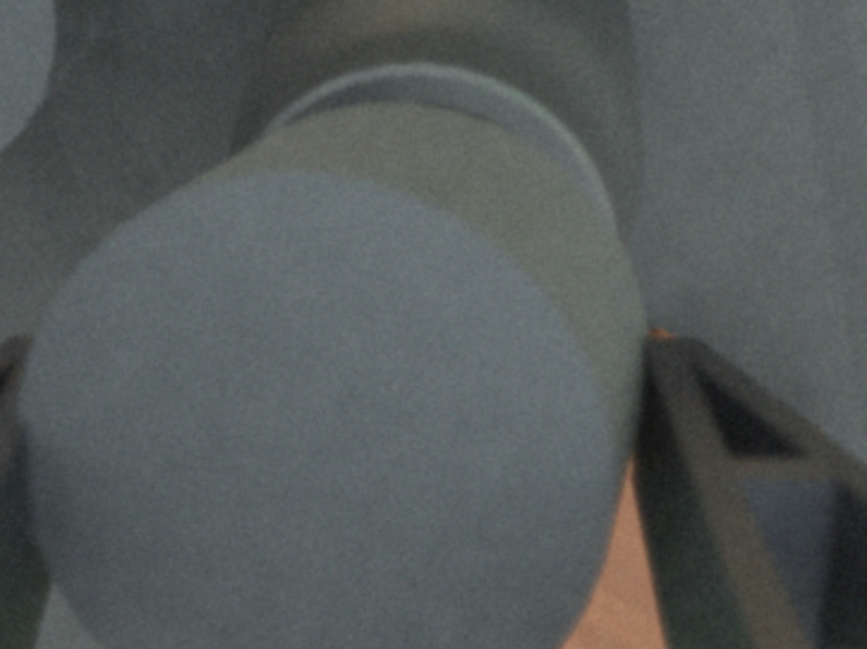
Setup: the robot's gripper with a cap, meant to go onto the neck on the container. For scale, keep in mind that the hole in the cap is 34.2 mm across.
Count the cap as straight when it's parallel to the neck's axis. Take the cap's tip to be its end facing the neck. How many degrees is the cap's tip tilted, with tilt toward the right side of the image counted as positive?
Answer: 8.1°
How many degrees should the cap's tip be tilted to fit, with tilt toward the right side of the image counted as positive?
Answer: -8.1°
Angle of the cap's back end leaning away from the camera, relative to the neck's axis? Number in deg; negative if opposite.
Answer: -8.9
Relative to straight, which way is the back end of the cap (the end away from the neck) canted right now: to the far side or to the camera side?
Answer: Camera side
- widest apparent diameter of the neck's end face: 380 px
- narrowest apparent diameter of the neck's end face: 348 px
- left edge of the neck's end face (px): [230, 221]
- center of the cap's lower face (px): [397, 351]
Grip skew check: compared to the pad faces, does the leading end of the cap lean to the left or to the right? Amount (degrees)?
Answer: right, 11.5°
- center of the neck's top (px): [417, 258]
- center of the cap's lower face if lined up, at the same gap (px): [397, 354]
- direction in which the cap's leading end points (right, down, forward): [0.23, -0.29, 0.93]
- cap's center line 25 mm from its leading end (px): [317, 459]
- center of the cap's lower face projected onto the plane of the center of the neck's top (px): [417, 256]
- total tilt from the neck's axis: 12.0°
